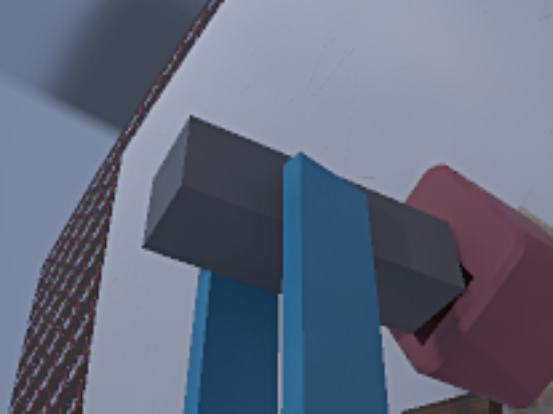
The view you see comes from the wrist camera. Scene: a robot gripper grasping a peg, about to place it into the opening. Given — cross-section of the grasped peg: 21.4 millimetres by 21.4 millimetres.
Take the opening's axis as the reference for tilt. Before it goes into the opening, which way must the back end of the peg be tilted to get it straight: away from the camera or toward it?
The back end must be tilted 3° toward the camera.

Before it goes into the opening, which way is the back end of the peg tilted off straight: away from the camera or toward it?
The back end is tilted 3° away from the camera.

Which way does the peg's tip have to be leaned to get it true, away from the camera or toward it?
Away

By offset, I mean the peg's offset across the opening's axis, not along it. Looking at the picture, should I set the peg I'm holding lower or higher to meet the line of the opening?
lower

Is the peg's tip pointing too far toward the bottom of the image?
No

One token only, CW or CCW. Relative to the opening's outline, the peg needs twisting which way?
CCW
